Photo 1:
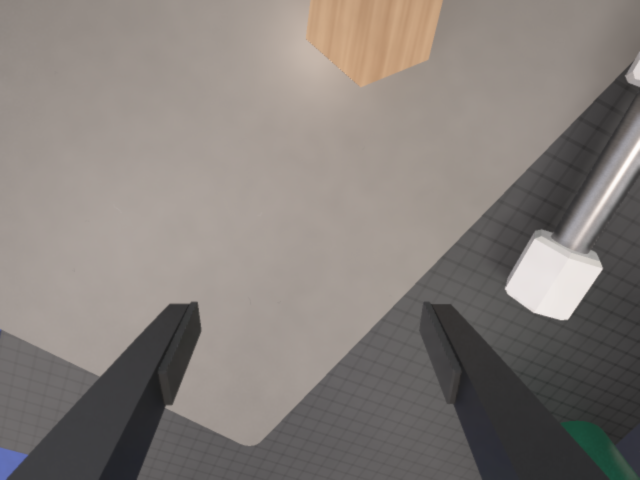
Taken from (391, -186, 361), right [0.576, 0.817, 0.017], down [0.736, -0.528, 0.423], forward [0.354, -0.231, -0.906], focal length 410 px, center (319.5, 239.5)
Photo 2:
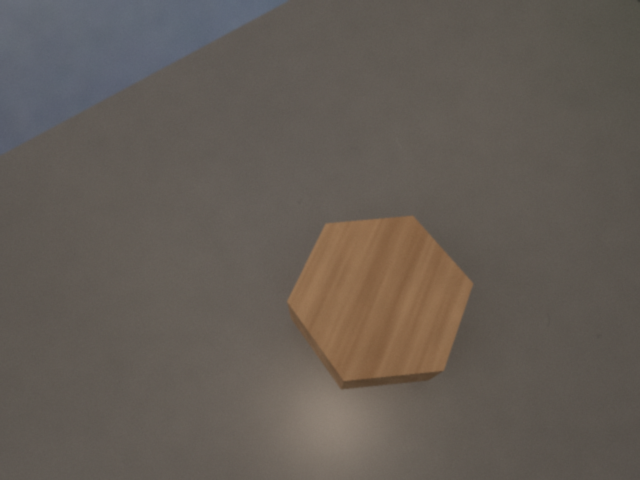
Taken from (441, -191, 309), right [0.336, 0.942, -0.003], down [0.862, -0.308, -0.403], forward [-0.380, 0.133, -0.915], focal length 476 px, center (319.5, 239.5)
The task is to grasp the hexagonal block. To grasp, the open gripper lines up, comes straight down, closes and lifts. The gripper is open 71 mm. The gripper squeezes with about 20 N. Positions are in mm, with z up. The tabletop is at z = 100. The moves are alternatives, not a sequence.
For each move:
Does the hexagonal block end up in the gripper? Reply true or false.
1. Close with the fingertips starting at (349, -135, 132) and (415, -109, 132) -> false
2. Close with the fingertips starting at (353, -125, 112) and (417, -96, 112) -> false
